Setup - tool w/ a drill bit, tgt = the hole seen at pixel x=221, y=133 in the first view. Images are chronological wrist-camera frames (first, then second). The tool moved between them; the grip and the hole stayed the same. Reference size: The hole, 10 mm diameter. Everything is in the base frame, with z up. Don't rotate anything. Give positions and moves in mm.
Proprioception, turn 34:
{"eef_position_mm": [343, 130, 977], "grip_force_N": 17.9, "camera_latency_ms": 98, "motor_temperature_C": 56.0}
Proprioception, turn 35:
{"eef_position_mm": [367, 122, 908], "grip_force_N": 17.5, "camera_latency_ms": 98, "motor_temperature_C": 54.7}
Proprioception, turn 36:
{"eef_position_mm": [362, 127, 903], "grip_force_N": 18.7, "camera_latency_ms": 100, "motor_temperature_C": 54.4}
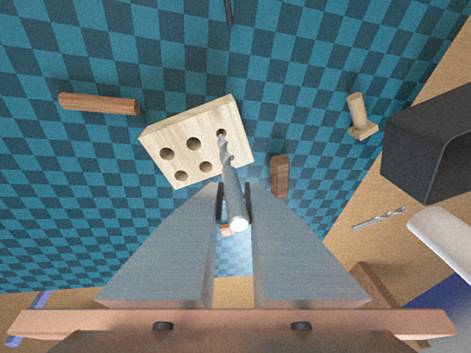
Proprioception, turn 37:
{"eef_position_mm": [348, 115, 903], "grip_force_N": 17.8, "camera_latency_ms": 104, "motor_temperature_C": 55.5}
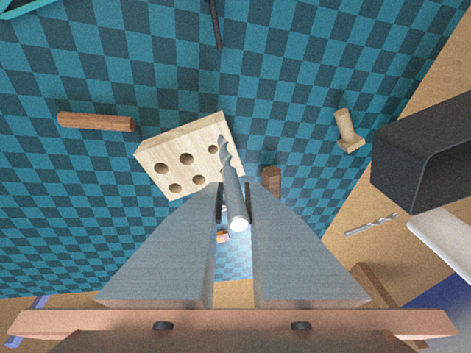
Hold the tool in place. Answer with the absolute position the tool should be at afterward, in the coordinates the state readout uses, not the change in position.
[348, 115, 903]
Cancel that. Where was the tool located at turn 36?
[362, 127, 903]
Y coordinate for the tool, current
115 mm
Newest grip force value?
17.8 N
